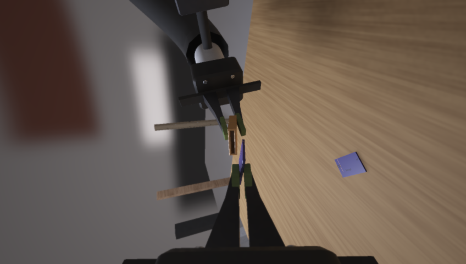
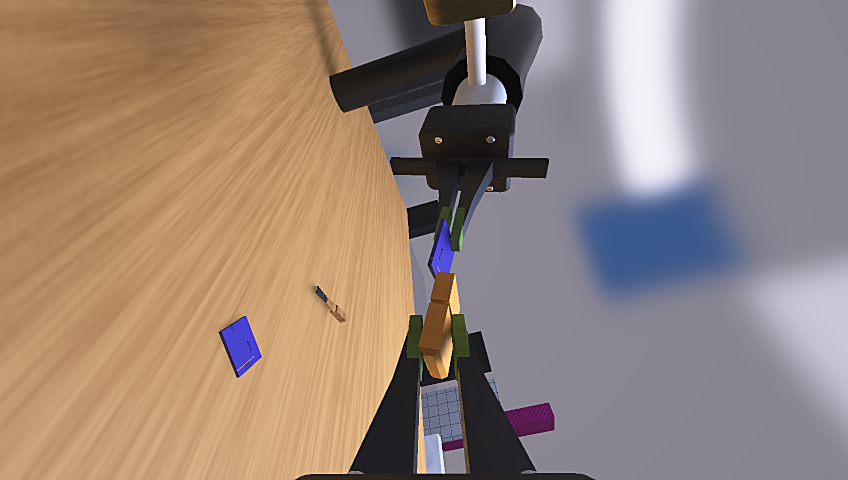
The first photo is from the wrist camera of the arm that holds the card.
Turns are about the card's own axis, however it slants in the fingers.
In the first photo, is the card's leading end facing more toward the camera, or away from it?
away

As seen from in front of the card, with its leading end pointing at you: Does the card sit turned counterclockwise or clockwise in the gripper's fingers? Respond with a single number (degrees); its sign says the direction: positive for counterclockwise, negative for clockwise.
+10

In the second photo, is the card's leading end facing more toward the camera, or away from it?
toward
